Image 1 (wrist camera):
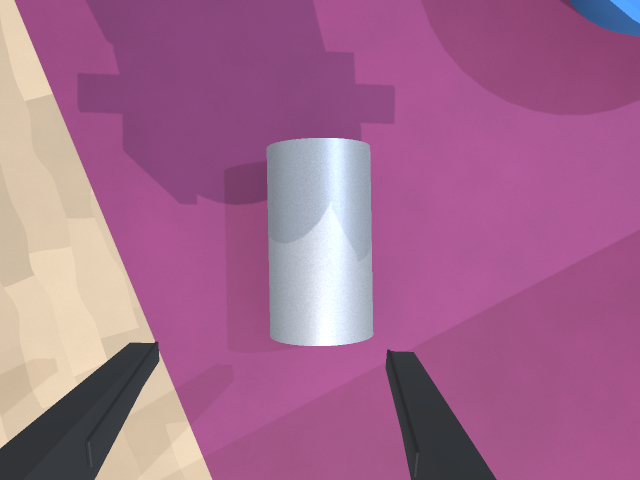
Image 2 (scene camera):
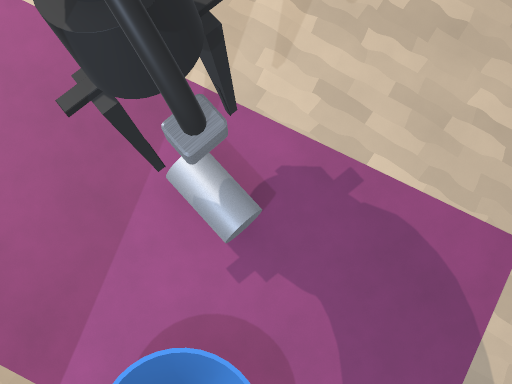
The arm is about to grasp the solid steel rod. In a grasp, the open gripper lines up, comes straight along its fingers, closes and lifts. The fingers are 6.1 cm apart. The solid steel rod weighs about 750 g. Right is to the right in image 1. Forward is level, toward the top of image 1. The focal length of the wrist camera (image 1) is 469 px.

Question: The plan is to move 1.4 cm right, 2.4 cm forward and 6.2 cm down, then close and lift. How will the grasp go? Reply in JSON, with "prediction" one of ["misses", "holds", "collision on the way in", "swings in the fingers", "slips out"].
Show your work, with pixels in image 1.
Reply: Open fingertips: [245, 251] and [397, 256]
Their height above the table: 1.8 cm
Way in: clear.
The fingers overlap it by 2.4 cm from their tips.
Width at the pads: 4.0 cm
Once gripped, the pads press on it head-on.
Weight: about 750 g
Center of mass: [320, 241]
The pads can hold that.
Answer: {"prediction": "holds"}

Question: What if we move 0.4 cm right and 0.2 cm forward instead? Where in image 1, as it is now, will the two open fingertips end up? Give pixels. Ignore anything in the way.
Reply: [174, 344] and [401, 352]
